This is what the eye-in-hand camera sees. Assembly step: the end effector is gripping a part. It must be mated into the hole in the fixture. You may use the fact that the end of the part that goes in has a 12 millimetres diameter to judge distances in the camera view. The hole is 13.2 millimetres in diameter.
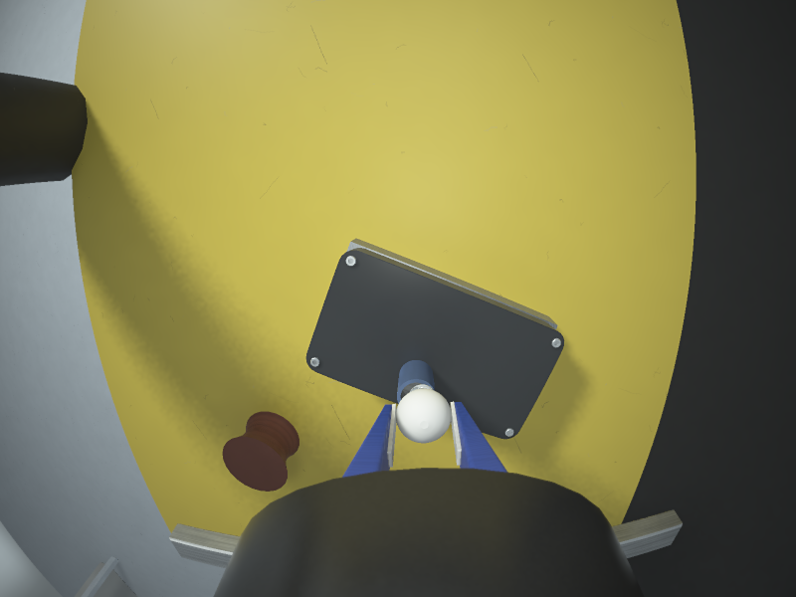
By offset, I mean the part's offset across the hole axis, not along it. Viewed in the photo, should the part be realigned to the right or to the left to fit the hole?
Left
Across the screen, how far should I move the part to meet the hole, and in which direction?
2 mm to the left
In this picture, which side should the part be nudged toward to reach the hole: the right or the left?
It should be nudged toward the left.
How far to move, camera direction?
2 mm away from the camera.
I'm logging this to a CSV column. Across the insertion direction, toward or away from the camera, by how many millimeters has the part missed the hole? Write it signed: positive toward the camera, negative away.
2
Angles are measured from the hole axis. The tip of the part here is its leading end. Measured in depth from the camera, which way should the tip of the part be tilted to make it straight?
Toward the camera
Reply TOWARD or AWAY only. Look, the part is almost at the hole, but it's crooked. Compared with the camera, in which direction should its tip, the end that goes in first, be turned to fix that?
TOWARD
